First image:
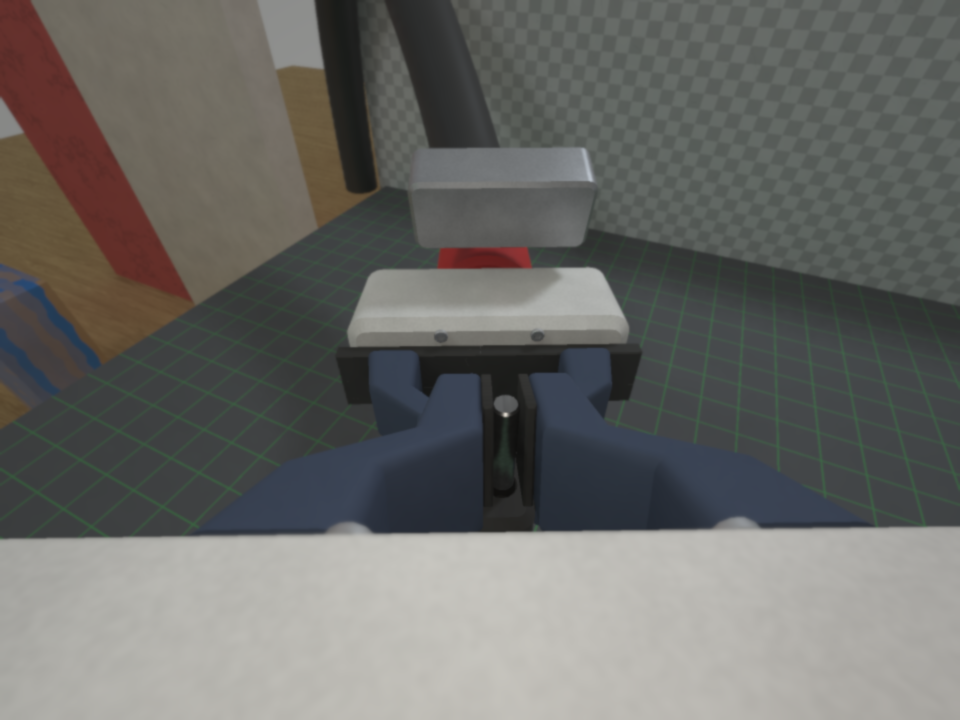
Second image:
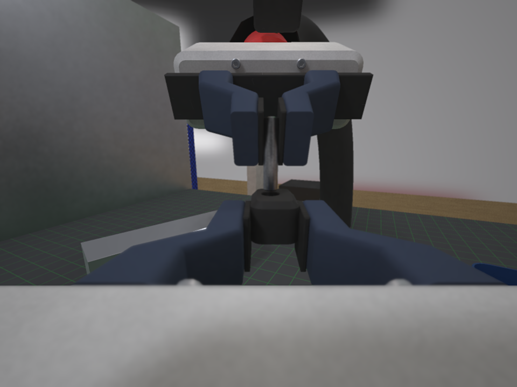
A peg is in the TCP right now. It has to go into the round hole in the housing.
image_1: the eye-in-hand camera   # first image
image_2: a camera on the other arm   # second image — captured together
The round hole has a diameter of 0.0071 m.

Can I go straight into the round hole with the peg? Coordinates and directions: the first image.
Yes. It's lined up and straight, so push it straight in.
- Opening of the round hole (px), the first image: x=501, y=484
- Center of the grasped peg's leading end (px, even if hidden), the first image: x=501, y=480
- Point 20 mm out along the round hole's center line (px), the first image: x=504, y=434
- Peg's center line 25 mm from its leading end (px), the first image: x=505, y=414
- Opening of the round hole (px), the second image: x=270, y=193
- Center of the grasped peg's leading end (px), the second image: x=270, y=189
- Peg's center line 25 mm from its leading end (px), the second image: x=271, y=125
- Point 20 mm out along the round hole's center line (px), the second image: x=271, y=143
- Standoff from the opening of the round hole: 1.6 mm
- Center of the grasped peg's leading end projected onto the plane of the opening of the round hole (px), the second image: x=270, y=193
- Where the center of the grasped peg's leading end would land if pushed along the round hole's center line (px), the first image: x=501, y=484
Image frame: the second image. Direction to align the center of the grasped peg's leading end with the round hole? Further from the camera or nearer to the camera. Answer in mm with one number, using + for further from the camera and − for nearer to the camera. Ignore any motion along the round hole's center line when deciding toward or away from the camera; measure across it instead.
0.0
